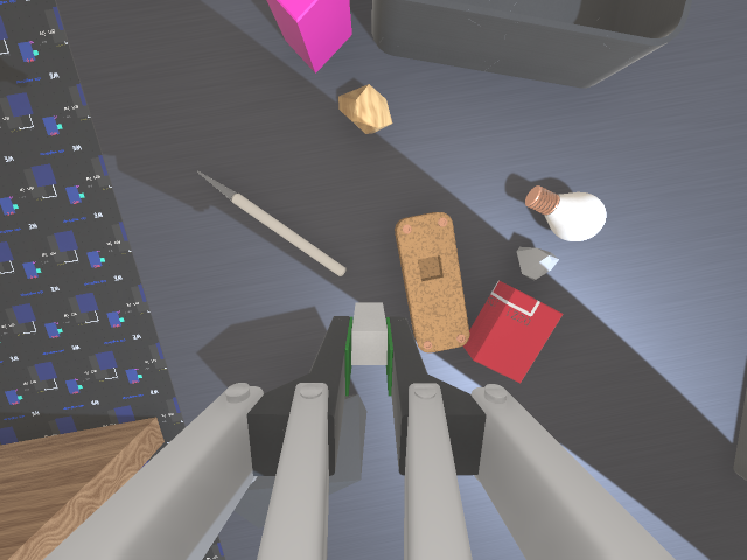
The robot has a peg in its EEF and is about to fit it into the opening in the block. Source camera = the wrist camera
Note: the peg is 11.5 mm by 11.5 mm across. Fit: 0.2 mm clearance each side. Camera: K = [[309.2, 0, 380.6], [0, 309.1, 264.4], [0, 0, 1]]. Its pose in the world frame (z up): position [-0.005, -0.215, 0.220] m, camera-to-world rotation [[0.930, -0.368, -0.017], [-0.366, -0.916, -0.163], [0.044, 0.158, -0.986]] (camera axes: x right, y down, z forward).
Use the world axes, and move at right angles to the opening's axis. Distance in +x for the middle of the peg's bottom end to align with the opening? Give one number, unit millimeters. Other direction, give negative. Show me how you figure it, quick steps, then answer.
Move right ≈ 33.4 mm, along [0.93, -0.37, 0.00]
Move down in the image ≈ -14.1 mm, along [-0.37, -0.93, 0.00]
x: 33.4 × 0.93 + -14.1 × -0.37 = 36.3 mm
Answer: 36.3
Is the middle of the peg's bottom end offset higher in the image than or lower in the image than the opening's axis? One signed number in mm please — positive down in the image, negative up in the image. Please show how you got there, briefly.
Tip at (368, 315), opening at (431, 268)
Gap along the axis ≈ 34.4 mm
Pushed straight in, it lands at (368, 295)
Its miss has a component of 25.7 px down in the image
Scale that way ≈ 1.83 px/mm
Offset = 25.7 / 1.83 = 14.0 mm
Answer: 14.0
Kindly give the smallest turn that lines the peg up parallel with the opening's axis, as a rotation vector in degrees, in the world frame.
[0, 0, 0]
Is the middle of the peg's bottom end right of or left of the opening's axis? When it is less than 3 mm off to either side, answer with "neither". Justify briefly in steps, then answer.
Tip at (368, 315), opening at (431, 268)
Gap along the axis ≈ 34.4 mm
Pushed straight in, it lands at (368, 295)
Its miss has a component of 62.2 px left
Scale that way ≈ 1.86 px/mm
Offset = 62.2 / 1.86 = 33.4 mm
Answer: Left
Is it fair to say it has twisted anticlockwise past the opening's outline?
No
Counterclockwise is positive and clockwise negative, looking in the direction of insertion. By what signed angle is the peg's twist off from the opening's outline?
-12°
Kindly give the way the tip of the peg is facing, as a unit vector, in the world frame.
[0.00, 0.00, -1.00]
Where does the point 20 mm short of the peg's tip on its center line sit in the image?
(369, 333)
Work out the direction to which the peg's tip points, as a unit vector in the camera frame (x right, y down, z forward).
[-0.04, -0.16, 0.99]
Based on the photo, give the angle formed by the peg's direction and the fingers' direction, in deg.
6
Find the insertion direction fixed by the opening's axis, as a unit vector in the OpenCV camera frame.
[-0.04, -0.16, 0.99]
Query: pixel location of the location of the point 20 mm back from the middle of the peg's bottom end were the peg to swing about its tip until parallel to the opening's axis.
(369, 333)
